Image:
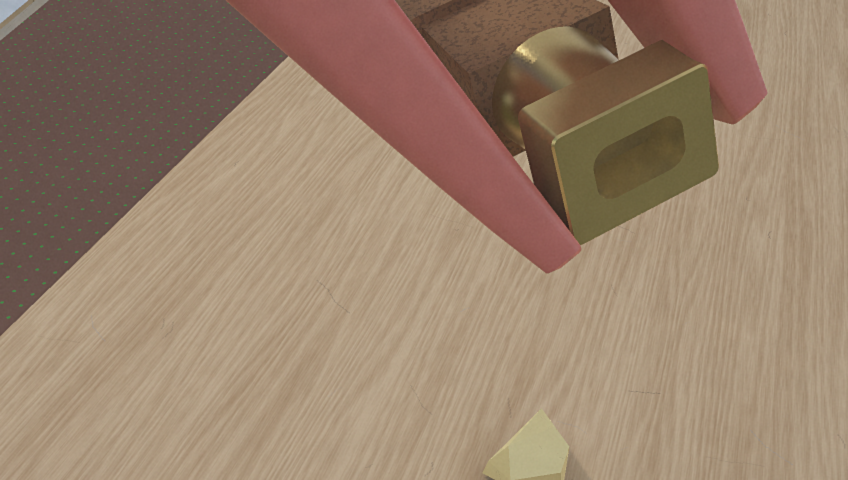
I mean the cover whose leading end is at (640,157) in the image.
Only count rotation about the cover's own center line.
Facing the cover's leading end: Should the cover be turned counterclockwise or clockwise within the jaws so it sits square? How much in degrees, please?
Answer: Counterclockwise, 17°
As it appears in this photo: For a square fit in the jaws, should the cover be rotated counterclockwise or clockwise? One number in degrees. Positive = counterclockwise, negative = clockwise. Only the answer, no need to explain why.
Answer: 17
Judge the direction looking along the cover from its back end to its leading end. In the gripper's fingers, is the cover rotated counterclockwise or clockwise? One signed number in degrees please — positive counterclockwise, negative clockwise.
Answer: 17
